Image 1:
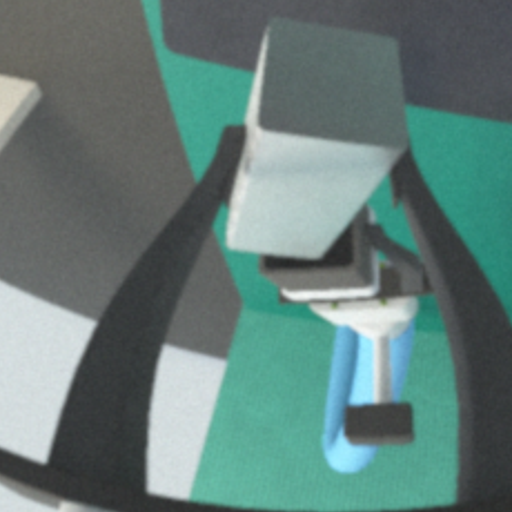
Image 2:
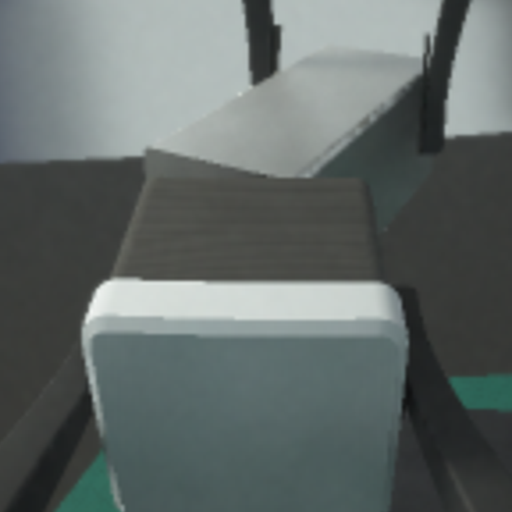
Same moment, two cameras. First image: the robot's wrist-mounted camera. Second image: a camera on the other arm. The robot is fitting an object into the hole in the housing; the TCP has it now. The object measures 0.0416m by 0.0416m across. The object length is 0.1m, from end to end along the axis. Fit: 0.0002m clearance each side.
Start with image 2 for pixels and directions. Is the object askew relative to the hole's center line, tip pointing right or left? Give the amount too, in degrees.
27° left

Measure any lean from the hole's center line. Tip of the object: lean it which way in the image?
Right

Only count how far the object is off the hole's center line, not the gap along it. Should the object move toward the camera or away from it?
toward

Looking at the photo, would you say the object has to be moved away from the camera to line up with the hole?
No

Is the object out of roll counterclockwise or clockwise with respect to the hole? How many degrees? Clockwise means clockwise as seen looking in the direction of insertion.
0°

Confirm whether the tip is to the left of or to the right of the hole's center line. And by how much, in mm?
10 mm left

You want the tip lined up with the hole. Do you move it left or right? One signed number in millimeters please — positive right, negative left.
10
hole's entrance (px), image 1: (308, 226)
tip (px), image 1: (277, 211)
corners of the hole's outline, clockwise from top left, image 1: (268, 189), (351, 182), (353, 266), (263, 270)
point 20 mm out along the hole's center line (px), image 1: (296, 211)
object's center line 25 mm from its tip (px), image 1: (287, 188)
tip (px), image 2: (219, 242)
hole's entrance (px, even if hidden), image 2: (258, 272)
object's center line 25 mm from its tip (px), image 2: (270, 200)
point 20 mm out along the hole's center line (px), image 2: (261, 226)
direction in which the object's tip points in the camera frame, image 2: [-0.46, 0.27, -0.85]
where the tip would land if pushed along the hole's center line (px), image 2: (213, 281)
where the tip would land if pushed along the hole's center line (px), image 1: (287, 223)

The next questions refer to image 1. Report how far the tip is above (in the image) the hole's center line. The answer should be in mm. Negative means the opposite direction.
2

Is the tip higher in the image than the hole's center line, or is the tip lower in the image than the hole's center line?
higher
